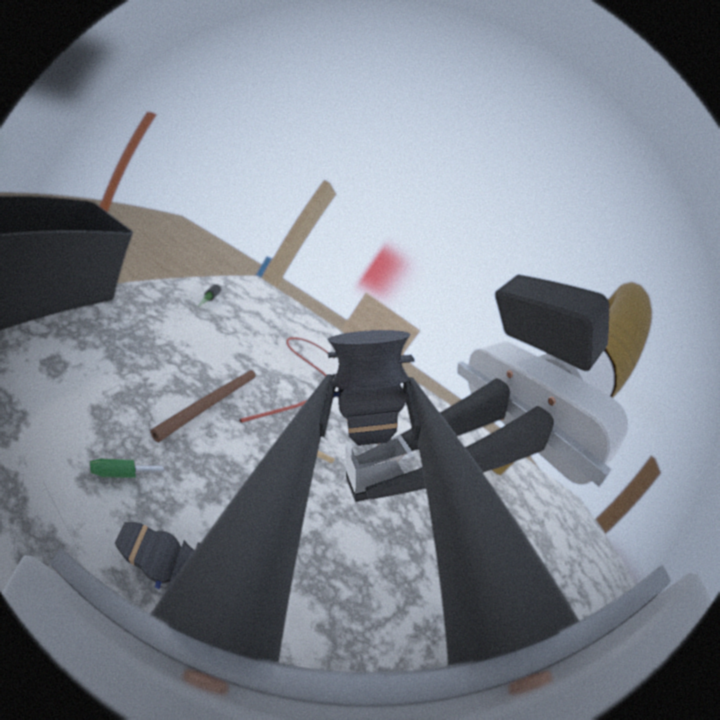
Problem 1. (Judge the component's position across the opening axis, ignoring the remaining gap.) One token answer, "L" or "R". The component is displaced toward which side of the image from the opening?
L
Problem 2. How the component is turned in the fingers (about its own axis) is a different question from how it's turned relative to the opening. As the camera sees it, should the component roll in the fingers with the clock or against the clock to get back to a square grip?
with the clock
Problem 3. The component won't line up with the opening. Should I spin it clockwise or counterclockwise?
Spin it 11° counterclockwise.
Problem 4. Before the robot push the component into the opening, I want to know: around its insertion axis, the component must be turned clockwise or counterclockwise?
Counterclockwise
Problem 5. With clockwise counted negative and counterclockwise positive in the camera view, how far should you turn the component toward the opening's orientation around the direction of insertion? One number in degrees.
+11°
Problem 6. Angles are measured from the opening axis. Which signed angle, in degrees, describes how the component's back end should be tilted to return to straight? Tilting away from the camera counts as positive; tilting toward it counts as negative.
+2°
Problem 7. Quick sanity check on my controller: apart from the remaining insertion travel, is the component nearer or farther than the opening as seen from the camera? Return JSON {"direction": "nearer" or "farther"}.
{"direction": "farther"}
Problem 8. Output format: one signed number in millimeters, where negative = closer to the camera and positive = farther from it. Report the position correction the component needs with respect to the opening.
-4.6
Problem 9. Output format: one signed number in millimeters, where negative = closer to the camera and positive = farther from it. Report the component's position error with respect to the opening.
4.6
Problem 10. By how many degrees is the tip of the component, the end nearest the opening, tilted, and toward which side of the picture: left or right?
3° to the right
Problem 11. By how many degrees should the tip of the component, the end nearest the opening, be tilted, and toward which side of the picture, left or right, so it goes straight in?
3° to the left
